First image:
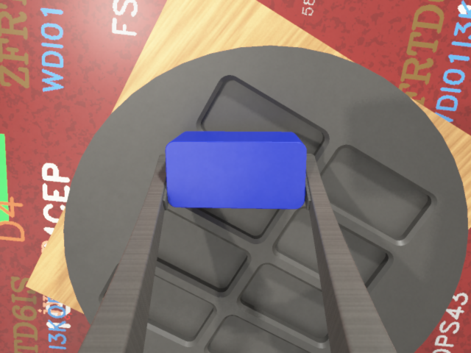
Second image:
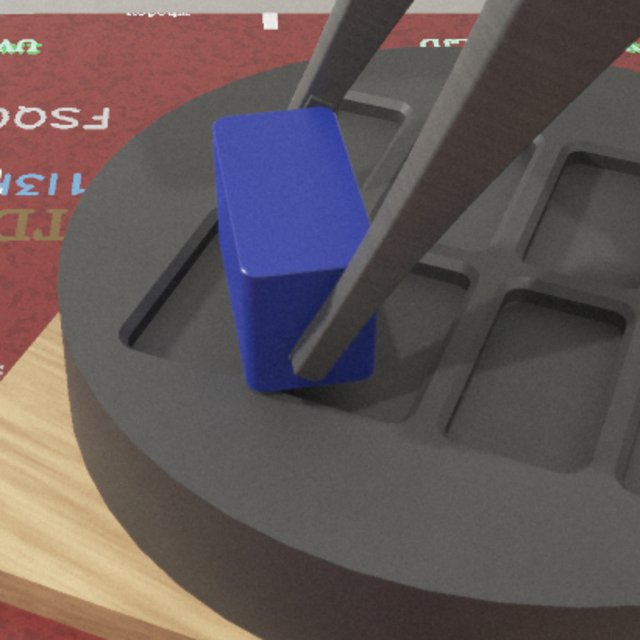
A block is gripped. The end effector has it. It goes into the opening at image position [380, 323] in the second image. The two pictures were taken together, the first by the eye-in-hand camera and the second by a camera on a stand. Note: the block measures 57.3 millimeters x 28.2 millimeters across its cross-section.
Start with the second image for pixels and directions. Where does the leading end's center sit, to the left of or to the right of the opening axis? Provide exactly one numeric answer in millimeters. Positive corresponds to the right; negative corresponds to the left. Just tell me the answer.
-20.6
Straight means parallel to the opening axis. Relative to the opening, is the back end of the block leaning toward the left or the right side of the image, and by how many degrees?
Toward the left side, 2 degrees
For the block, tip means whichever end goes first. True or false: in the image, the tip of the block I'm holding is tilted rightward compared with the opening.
True
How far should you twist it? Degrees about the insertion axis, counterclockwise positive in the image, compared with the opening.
-30
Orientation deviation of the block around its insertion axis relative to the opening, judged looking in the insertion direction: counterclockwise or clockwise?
counterclockwise
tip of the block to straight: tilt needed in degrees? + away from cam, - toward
-3°
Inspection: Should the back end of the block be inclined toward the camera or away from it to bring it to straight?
The back end should be inclined 3° away from the camera.
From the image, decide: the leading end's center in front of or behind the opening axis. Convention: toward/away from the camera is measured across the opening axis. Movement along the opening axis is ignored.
behind
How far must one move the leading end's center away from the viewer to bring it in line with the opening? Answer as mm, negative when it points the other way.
-2.2
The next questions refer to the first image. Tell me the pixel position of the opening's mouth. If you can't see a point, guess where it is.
(225, 195)
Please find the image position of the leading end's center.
(238, 160)
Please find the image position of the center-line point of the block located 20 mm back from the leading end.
(236, 168)
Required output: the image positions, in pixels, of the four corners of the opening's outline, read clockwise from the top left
(188, 143), (288, 199), (258, 243), (161, 191)
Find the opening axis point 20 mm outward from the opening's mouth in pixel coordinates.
(223, 209)
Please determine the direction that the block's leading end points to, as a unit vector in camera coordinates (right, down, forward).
[0.04, -0.21, 0.98]
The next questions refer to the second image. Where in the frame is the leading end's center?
(292, 300)
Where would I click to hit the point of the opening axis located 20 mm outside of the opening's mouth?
(387, 253)
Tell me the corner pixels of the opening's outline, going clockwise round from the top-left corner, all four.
(362, 240), (475, 269), (401, 420), (275, 384)
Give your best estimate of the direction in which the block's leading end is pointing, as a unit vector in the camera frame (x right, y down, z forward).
[0.04, 0.70, 0.71]
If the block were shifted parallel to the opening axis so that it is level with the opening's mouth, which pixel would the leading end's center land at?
(292, 311)
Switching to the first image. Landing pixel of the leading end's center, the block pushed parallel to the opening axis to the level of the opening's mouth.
(238, 158)
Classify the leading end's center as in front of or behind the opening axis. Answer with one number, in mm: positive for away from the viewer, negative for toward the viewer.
-19.8
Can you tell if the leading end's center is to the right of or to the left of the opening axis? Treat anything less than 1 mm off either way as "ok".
right
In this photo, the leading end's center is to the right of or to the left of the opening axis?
right
